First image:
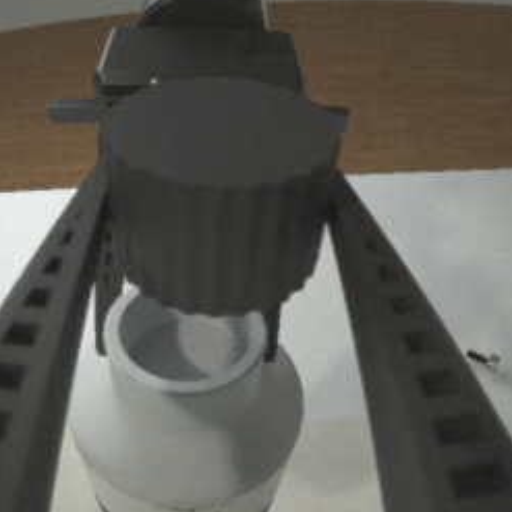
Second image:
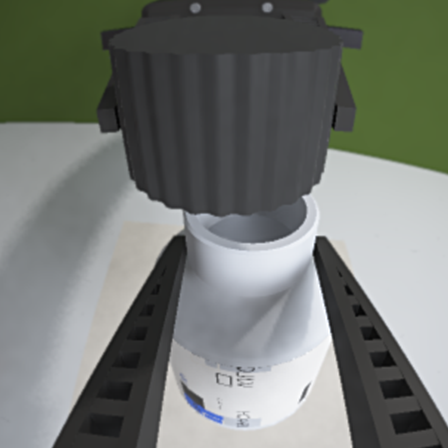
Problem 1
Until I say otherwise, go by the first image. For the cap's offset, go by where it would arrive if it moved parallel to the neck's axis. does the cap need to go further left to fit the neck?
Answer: yes
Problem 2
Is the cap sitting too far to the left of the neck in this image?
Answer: No
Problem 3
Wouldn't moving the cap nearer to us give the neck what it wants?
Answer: Yes
